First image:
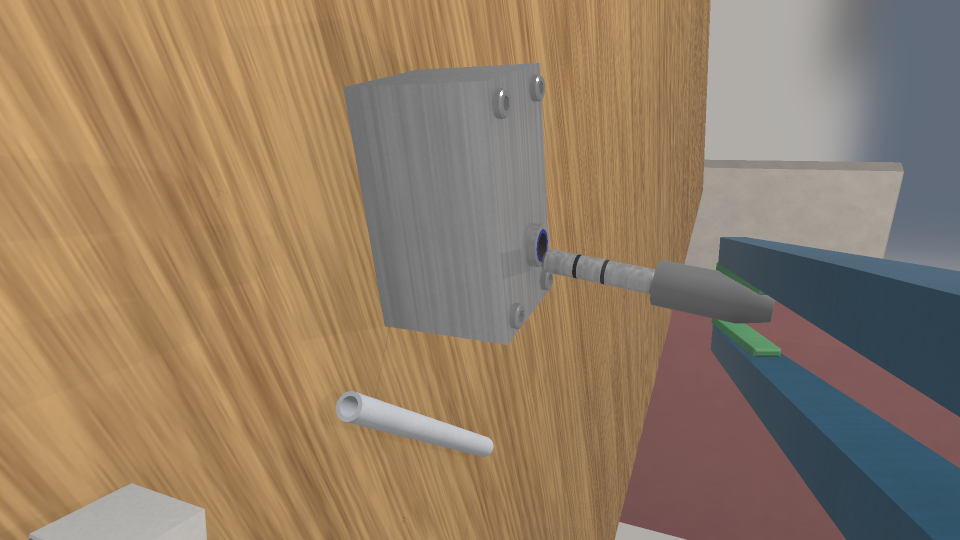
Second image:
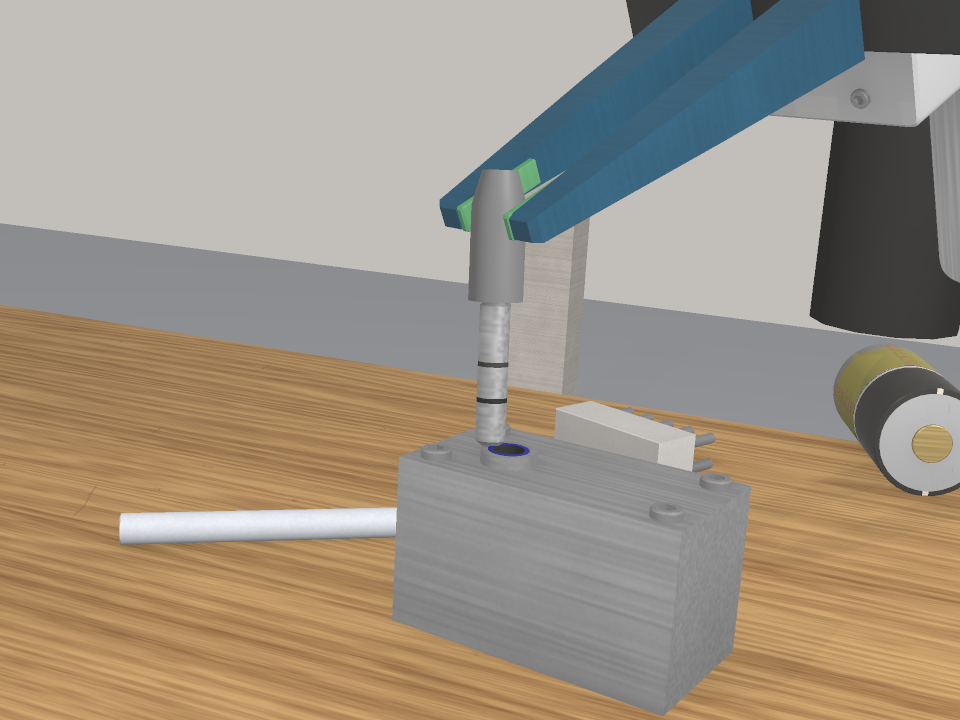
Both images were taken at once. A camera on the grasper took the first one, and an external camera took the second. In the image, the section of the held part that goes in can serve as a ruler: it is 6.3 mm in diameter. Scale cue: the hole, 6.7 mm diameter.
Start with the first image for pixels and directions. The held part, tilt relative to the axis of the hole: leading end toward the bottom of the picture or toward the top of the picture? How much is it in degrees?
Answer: 6° up
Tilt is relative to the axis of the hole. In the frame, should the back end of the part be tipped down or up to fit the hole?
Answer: up
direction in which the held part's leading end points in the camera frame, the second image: [-0.04, 0.99, 0.12]
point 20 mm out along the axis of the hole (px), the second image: [514, 356]
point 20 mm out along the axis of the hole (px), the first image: [617, 251]
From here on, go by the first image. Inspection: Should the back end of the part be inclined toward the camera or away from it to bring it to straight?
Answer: The back end should be inclined 3° away from the camera.
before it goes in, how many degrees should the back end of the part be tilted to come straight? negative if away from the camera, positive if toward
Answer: -3°
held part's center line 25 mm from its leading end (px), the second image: [494, 324]
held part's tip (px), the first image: [545, 259]
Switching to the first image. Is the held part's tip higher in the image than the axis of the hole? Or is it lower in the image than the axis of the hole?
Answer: lower
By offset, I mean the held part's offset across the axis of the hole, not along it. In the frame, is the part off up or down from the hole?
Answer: down
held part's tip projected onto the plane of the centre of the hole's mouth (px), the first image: [543, 259]
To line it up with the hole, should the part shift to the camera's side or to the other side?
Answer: the camera's side
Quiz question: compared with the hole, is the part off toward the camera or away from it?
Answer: Away from it
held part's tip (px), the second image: [490, 444]
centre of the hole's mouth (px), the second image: [508, 449]
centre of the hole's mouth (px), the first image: [542, 245]
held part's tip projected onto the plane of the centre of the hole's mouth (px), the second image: [489, 445]
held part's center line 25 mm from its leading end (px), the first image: [636, 278]
